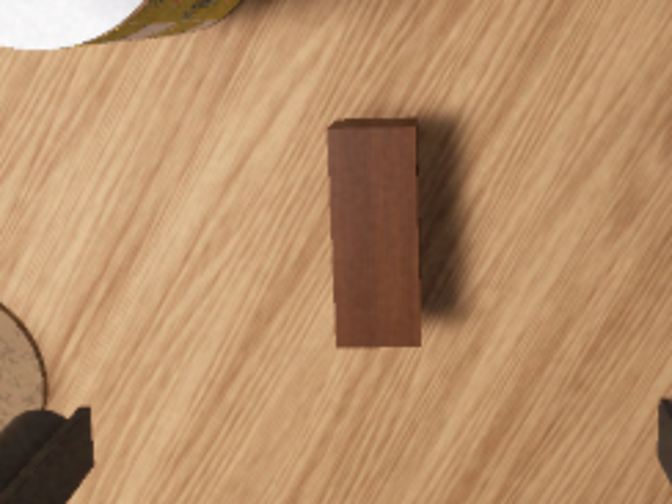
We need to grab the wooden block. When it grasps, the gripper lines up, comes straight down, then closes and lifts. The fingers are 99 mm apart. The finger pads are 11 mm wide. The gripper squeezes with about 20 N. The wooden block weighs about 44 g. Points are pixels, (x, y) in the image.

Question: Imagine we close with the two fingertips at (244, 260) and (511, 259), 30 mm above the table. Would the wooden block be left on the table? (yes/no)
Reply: yes
